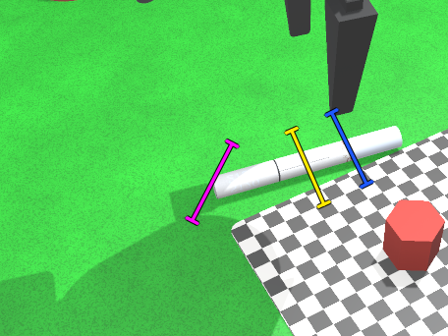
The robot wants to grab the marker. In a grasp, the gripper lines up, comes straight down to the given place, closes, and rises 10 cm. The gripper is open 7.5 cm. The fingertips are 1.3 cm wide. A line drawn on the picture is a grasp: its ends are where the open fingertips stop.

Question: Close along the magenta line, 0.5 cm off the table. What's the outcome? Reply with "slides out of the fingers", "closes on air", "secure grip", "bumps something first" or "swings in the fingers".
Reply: slides out of the fingers
